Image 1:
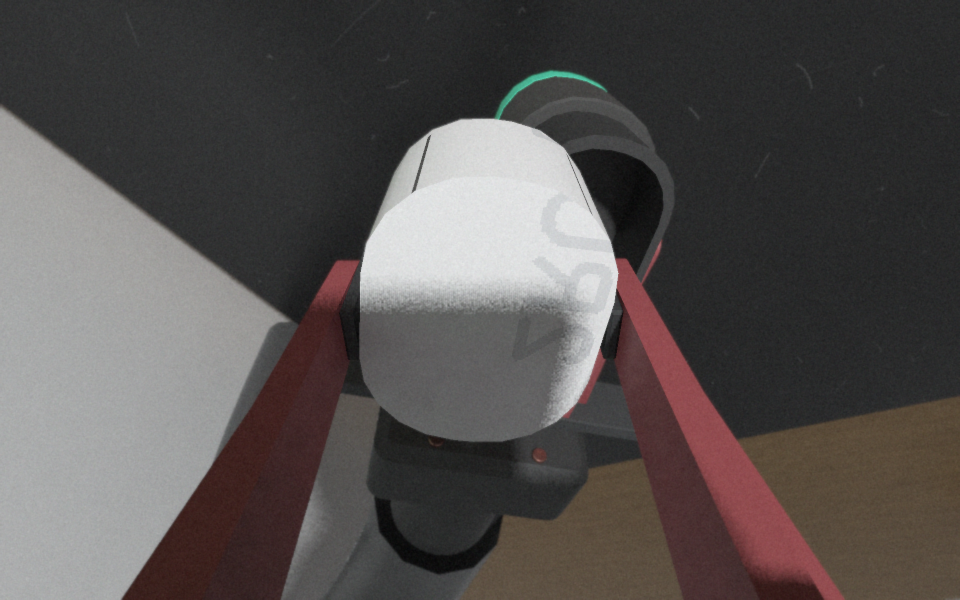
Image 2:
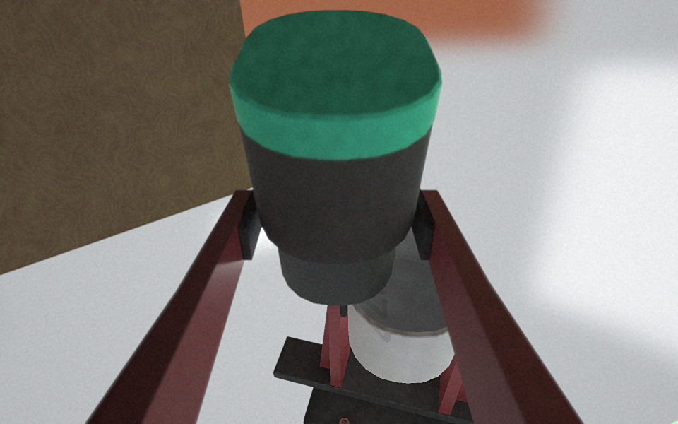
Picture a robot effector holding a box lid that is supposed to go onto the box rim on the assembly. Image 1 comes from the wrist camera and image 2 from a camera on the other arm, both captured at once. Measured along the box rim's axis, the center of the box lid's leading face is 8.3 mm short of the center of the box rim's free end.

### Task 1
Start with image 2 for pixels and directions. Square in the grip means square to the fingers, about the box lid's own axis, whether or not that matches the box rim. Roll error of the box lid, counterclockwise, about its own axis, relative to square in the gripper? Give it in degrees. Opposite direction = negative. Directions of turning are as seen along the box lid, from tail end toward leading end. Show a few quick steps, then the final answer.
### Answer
Across its leading end, its midline runs from (349,261) to (469,269)
Square in the fingers, that would run from (350,255) to (470,276)
So it's rolled about 8° clockwise
Answer: -8
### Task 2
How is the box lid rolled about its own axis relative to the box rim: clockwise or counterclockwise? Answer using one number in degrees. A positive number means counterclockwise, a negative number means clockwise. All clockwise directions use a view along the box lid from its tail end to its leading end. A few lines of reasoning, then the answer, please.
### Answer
Across its leading end, its midline runs from (349,261) to (469,269)
Matched to the box rim, that would run from (349,266) to (468,264)
So it's rolled about 6° counterclockwise
Answer: 6
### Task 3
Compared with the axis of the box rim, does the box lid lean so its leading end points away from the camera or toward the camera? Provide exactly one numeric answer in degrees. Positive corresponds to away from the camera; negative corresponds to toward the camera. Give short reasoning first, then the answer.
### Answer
Leading end at (408,265)
20 mm back along its center line: (403,301)
If it were straight, that would be at (401,299)
The difference has a component of 1.6 px toward the camera
At about 2.45 px/mm, that's 1.6 / 2.45 = 0.7 mm
Its tail end leans asin(0.7 / 20) = 2° that way, so its leading end points away from the camera
Answer: 2
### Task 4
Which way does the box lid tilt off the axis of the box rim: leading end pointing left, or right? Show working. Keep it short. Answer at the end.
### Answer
Leading end at (408,265)
20 mm back along its center line: (403,301)
If it were straight, that would be at (401,299)
The difference has a component of 1.8 px right
At about 2.88 px/mm, that's 1.8 / 2.88 = 0.6 mm
Its tail end leans asin(0.6 / 20) = 2° that way, so its leading end points left
Answer: left
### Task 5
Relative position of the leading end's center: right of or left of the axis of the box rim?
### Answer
right
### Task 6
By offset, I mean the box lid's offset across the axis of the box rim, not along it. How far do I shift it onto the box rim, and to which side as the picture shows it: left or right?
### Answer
22.8 mm to the left
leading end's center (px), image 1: (482,245)
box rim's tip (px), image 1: (585,239)
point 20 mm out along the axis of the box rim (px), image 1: (607,285)
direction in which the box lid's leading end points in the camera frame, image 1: [0.00, -0.55, 0.84]
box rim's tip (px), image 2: (337,241)
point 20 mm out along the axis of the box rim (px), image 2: (337,280)
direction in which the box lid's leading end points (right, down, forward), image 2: [-0.03, -0.74, -0.68]
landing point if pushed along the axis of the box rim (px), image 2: (412,248)
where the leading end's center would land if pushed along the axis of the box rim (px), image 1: (480,228)
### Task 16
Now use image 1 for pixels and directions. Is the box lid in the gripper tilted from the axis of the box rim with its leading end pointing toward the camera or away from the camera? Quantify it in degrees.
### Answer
toward, 1 deg
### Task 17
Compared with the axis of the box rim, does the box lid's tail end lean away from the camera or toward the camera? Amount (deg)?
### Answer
away, 1 deg
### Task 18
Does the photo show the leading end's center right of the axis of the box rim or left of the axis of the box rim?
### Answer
left
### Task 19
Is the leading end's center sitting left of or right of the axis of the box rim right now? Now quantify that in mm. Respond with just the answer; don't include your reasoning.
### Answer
left, 20.8 mm
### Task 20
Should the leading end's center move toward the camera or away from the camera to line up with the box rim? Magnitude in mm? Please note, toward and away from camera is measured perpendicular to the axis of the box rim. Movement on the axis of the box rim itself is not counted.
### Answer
away, 9.4 mm
